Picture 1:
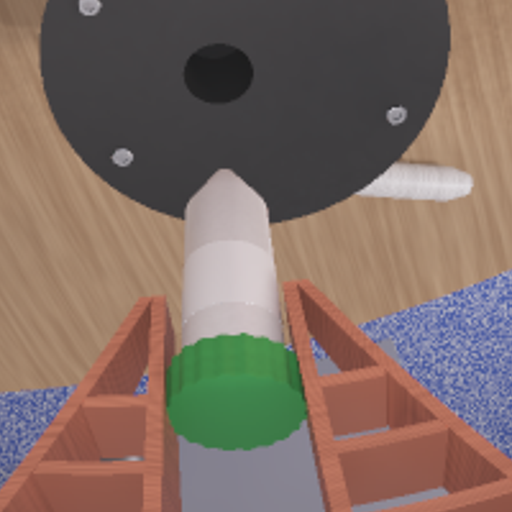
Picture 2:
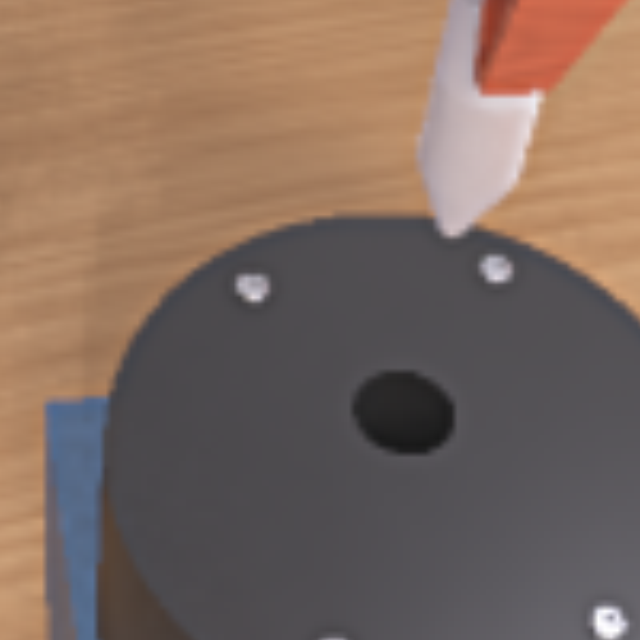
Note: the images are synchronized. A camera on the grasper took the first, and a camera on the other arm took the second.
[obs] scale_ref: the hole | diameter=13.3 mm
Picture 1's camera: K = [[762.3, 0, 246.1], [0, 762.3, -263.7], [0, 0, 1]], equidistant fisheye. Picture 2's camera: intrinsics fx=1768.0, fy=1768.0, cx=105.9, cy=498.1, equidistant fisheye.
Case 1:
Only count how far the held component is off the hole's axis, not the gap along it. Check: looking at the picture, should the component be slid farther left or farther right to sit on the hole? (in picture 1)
Farther right
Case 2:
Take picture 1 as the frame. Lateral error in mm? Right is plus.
-0.8 mm
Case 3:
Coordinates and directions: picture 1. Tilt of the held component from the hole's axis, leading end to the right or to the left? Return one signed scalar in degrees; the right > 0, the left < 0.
+2
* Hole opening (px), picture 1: (218, 74)
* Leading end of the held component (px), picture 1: (224, 175)
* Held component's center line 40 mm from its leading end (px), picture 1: (234, 369)
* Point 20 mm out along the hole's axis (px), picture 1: (224, 127)
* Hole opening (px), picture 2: (404, 412)
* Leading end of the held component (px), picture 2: (451, 226)
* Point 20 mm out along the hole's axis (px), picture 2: (431, 313)
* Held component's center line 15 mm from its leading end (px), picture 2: (476, 129)
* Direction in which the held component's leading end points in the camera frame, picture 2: [-0.04, 0.57, 0.82]
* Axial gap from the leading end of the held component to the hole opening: 34.4 mm
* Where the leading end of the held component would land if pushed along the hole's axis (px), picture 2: (402, 406)
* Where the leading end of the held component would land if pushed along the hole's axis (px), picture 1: (214, 75)
